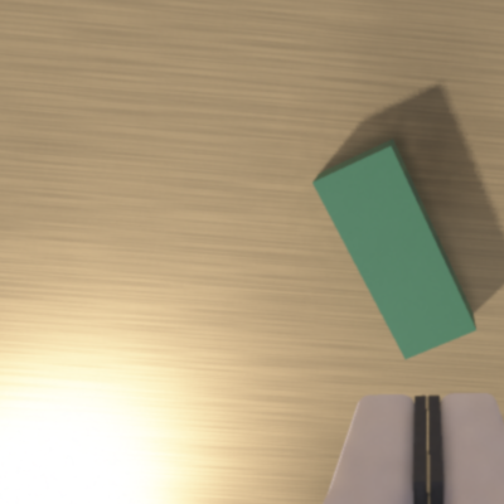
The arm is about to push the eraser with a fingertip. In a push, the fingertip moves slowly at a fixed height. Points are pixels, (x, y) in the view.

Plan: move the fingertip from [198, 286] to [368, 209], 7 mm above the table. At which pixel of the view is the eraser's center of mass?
[399, 253]

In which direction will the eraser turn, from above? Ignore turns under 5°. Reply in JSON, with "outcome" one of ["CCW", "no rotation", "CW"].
{"outcome": "CW"}
